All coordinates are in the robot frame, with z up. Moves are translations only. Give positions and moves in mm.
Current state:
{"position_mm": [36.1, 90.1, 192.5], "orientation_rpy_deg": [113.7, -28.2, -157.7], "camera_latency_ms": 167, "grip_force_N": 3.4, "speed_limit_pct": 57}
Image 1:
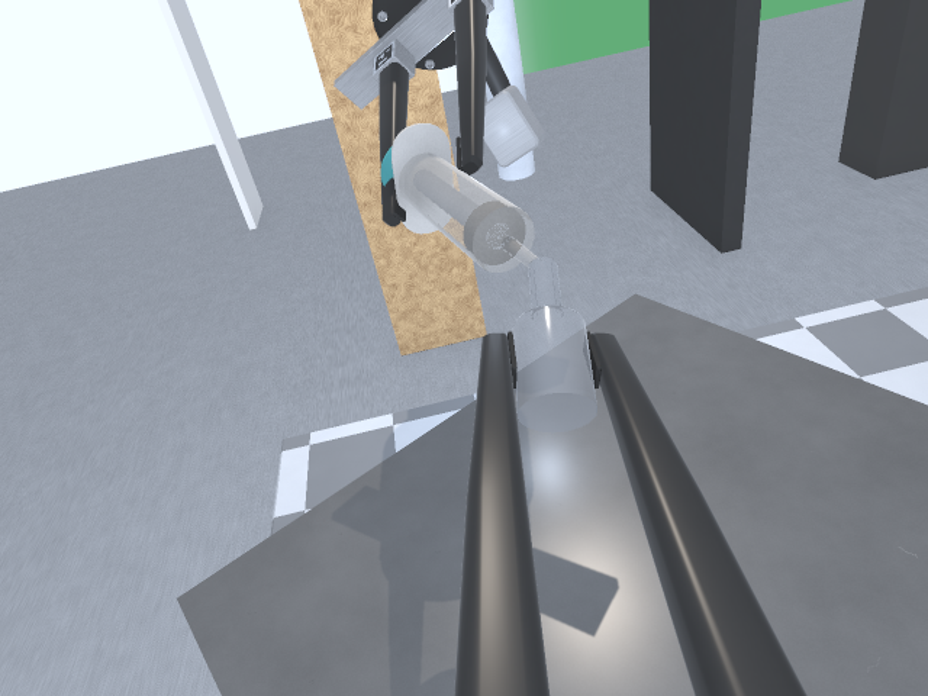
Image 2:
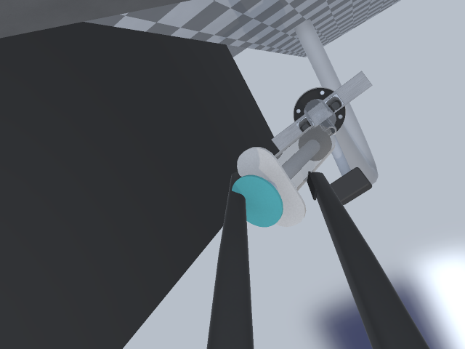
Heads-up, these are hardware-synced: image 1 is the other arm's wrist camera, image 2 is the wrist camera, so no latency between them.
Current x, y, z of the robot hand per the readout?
[36.1, 90.1, 192.5]
